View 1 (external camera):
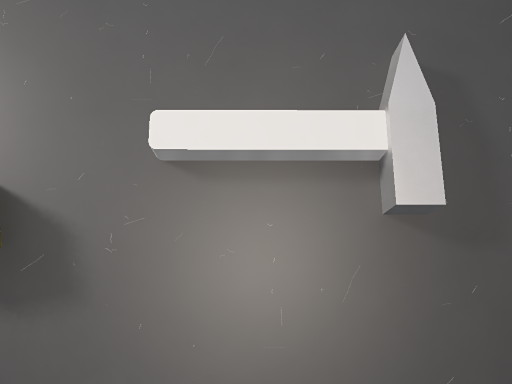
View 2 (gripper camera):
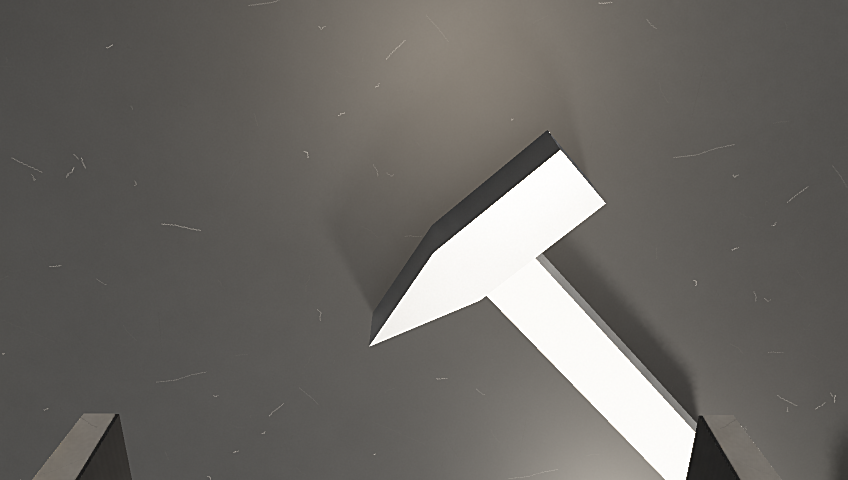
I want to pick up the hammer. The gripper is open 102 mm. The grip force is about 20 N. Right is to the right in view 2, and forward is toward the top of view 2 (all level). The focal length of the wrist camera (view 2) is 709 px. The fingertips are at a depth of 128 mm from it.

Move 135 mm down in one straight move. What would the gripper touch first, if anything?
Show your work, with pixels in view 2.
Path of the gripper's tip: (410, 448) to (412, 193)
Height above the table: 187 mm to 52 mm
Nothing is in the way.
Answer: Nothing

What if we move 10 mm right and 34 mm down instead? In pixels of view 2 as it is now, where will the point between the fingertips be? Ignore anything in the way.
(456, 345)

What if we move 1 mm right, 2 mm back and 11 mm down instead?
(416, 421)

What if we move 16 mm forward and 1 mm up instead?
(410, 379)

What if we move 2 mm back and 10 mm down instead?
(411, 422)

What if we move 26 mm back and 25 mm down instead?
(412, 465)
